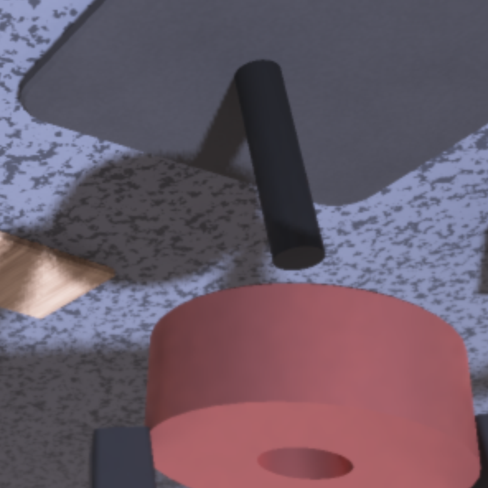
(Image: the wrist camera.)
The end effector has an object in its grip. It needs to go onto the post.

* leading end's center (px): [302, 352]
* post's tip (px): [299, 258]
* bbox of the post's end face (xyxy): [272, 246, 325, 270]
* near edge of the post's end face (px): [296, 247]
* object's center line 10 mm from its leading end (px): [304, 435]
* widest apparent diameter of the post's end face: 54 px
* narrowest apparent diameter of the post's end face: 23 px
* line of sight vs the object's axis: 66°
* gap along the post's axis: 12.7 mm
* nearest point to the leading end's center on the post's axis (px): [320, 354]
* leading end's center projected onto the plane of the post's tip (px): [281, 255]

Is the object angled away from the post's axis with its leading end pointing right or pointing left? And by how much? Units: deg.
right, 10°

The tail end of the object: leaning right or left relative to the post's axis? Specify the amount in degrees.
left, 10°

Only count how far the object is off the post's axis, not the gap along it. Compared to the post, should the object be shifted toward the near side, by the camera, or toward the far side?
Toward the far side, 1.7 mm.

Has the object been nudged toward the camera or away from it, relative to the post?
Toward it

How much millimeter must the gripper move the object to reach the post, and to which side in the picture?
2.0 mm to the right

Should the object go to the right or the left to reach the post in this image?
The right

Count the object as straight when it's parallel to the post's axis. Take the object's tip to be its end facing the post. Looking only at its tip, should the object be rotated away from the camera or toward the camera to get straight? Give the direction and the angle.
Toward the camera, 4°

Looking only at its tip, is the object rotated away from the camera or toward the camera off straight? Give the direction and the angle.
Away from the camera, 4°
